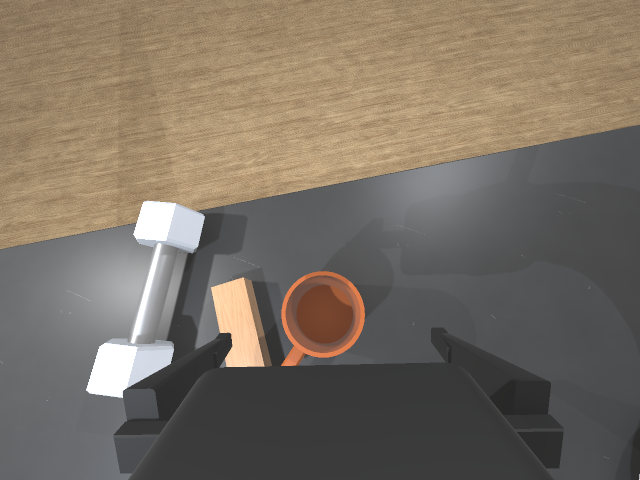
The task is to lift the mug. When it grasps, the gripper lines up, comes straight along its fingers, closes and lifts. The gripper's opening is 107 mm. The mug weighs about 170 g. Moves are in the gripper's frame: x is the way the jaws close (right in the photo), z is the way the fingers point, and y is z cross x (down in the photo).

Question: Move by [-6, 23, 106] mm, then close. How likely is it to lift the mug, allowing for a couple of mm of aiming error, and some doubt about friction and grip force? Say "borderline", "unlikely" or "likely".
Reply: likely

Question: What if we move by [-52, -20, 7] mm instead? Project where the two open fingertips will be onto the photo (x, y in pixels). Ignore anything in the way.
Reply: [143, 302] and [332, 296]
